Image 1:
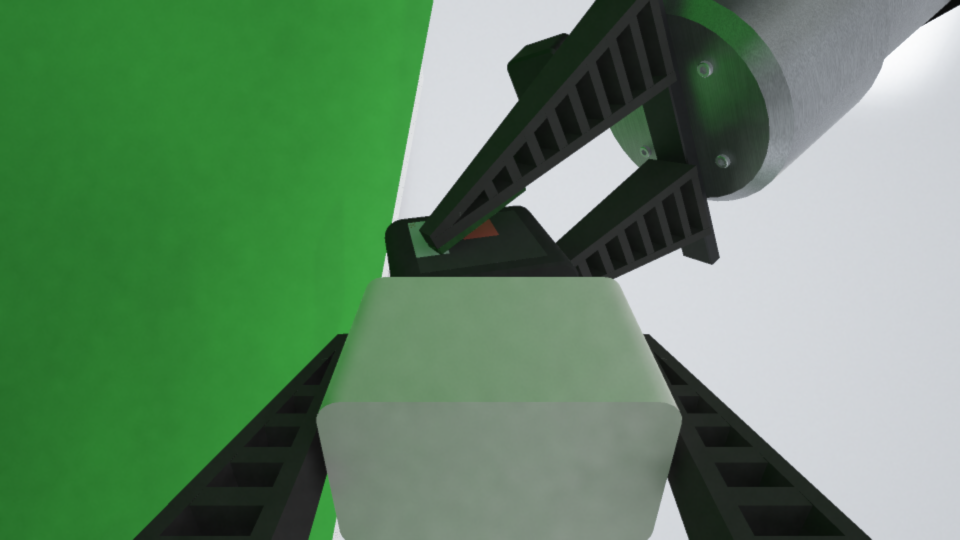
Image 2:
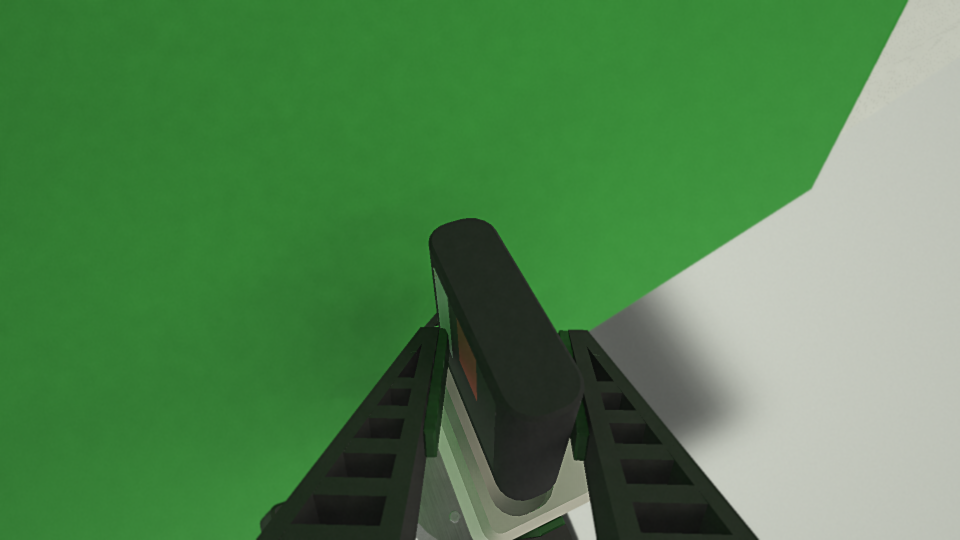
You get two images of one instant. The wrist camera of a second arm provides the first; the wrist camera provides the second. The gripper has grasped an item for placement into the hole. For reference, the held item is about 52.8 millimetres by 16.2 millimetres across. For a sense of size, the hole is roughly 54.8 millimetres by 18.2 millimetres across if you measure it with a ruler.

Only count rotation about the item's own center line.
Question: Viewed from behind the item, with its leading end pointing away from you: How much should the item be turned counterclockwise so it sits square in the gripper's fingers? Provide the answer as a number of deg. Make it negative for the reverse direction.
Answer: -23
